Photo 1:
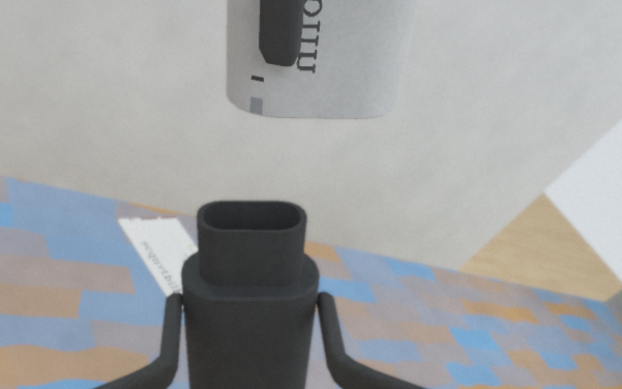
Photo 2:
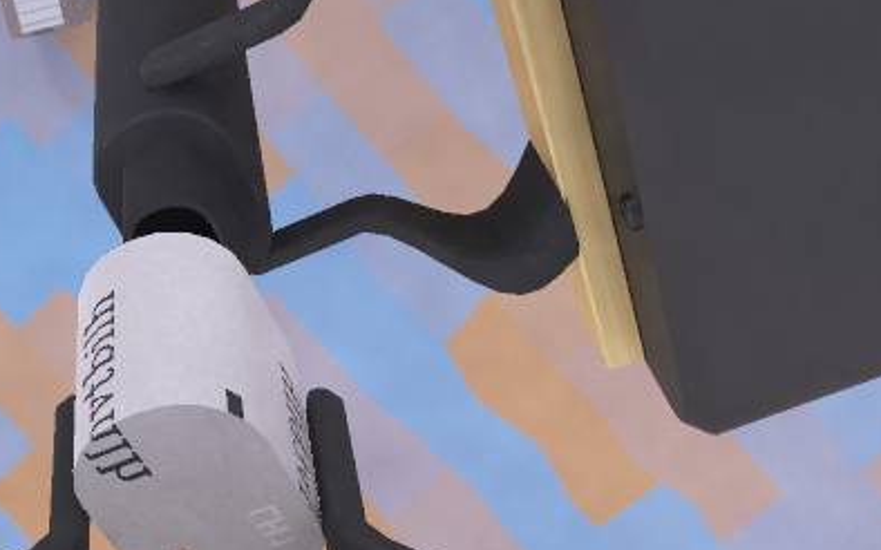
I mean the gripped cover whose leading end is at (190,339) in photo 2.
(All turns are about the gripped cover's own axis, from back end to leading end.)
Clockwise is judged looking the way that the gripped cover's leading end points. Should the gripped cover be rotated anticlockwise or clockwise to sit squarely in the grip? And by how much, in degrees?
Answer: clockwise, 26°

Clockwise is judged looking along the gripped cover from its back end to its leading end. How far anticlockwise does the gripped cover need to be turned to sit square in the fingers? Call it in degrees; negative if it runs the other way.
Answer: -26

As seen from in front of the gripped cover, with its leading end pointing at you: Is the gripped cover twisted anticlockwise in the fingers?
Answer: no
